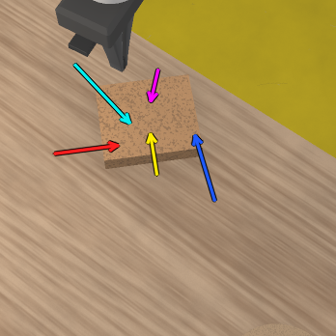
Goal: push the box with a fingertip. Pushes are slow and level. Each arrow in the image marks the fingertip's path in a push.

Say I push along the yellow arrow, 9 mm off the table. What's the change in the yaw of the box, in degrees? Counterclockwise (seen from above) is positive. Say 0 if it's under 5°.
0
